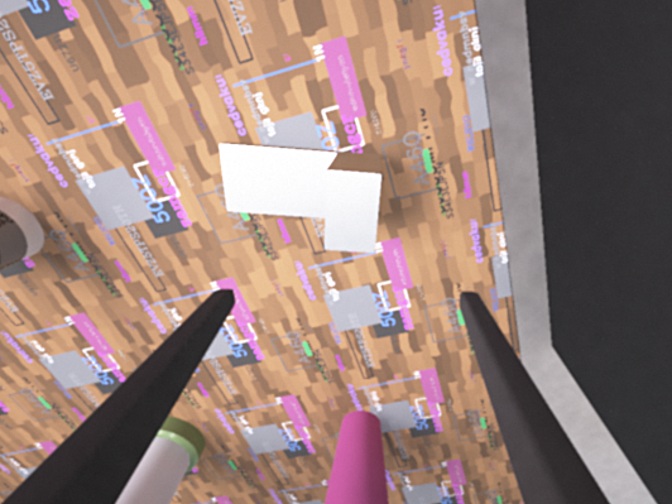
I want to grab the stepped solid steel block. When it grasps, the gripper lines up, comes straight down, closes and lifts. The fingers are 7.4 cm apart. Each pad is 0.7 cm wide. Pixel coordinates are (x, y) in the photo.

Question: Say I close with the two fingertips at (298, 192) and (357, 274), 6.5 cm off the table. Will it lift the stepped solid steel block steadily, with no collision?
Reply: No.
